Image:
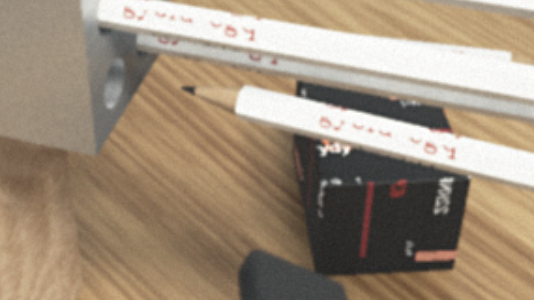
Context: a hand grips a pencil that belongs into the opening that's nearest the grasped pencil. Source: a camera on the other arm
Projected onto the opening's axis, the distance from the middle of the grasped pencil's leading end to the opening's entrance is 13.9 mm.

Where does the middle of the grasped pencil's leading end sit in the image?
[181, 87]
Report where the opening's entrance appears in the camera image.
[114, 82]
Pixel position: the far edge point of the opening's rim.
[122, 84]
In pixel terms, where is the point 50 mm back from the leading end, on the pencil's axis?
[417, 144]
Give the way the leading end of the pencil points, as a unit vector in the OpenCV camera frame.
[-0.93, -0.22, 0.31]
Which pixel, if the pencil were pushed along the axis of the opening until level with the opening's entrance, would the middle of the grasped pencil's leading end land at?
[120, 75]
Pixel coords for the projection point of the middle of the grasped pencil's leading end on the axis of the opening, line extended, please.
[176, 94]
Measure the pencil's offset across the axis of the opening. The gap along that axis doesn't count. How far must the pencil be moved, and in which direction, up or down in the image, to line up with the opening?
2 mm down
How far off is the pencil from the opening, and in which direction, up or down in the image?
2 mm up
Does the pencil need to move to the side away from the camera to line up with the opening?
No
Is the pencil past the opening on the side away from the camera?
Yes
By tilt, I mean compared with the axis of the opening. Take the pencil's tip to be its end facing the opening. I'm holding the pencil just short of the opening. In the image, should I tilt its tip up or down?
Down
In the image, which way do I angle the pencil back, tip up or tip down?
Tip down
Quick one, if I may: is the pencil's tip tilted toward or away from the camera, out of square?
Away
